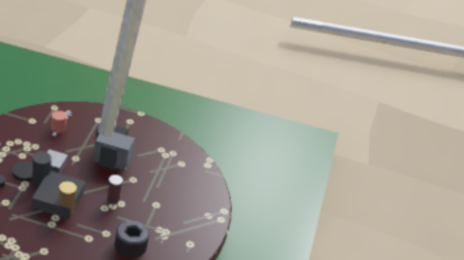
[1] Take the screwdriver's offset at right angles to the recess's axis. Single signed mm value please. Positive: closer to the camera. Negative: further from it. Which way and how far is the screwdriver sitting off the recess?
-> 2.9

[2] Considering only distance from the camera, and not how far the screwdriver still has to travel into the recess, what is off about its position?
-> It is too close to the camera

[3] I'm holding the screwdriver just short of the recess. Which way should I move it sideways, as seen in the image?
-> Right.

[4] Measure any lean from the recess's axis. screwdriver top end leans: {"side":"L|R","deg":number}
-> {"side":"R","deg":5}

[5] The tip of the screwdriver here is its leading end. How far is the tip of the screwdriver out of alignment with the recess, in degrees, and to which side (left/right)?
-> 5 degrees, left
